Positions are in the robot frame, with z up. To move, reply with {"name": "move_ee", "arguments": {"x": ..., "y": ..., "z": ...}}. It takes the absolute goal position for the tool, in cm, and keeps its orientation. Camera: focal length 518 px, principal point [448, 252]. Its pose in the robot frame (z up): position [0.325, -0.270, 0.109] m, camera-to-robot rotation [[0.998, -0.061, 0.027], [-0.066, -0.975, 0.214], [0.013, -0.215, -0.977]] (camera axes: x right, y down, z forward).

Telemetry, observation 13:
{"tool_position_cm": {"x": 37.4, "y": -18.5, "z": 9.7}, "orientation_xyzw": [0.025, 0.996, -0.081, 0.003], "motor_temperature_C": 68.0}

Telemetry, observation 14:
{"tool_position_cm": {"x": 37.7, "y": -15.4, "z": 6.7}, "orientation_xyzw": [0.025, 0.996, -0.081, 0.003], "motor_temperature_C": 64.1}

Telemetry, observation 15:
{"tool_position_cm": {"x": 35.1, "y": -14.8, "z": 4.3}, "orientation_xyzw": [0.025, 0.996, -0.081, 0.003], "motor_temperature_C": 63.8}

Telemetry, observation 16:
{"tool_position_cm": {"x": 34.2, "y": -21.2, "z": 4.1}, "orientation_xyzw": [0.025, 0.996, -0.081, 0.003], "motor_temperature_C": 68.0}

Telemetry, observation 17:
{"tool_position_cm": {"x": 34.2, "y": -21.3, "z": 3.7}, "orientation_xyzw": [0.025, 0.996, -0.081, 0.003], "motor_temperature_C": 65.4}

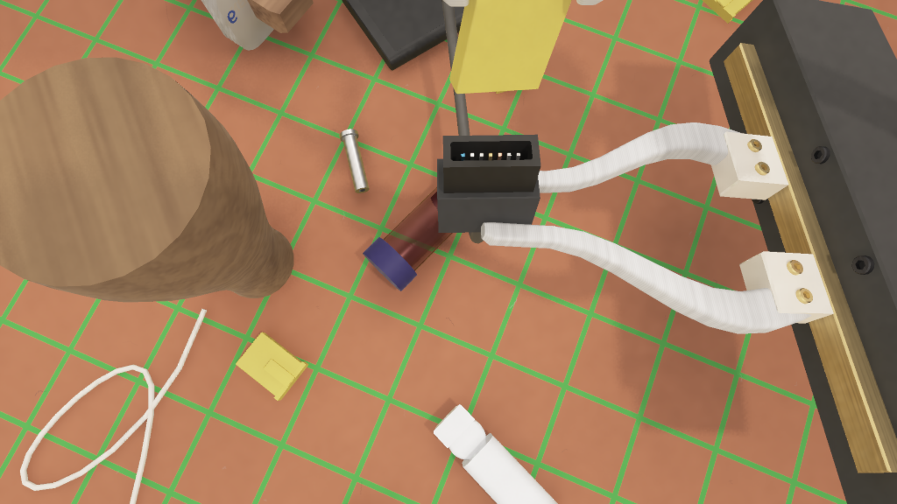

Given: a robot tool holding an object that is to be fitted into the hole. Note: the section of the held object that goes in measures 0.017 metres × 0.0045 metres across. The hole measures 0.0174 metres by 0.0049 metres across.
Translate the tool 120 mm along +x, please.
{"name": "move_ee", "arguments": {"x": 46.2, "y": -21.3, "z": 3.7}}

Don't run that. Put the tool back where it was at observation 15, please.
{"name": "move_ee", "arguments": {"x": 35.1, "y": -14.8, "z": 4.3}}

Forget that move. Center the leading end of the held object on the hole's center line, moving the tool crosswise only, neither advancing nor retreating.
{"name": "move_ee", "arguments": {"x": 34.2, "y": -21.7, "z": 3.8}}

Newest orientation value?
[0.025, 0.996, -0.081, 0.003]
